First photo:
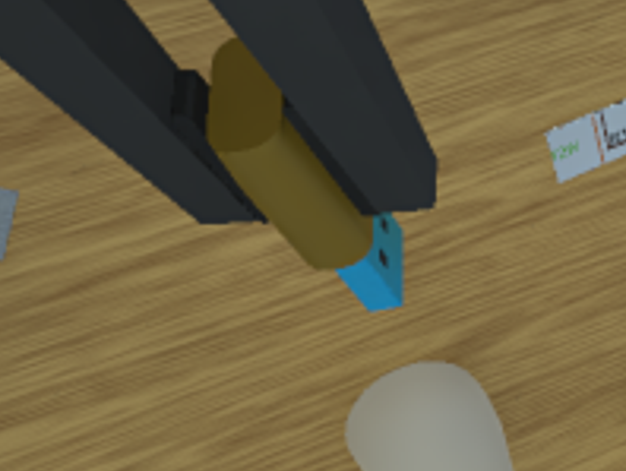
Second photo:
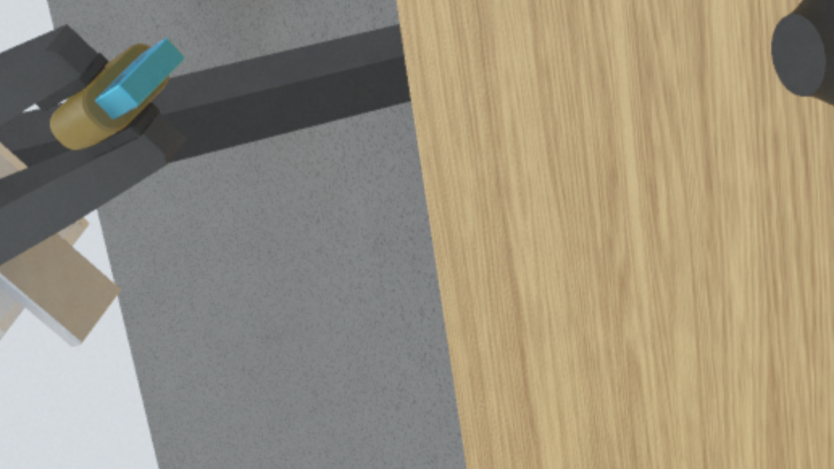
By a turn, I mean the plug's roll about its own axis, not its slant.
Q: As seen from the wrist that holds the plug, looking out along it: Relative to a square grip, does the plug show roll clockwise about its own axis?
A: No
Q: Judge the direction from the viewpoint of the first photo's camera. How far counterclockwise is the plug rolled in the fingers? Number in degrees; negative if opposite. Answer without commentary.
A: 5
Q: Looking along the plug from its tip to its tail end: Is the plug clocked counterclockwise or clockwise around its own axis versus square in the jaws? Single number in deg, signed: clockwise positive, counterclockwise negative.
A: 5
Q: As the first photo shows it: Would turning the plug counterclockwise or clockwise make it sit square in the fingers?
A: Clockwise
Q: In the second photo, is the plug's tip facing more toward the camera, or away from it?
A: Toward
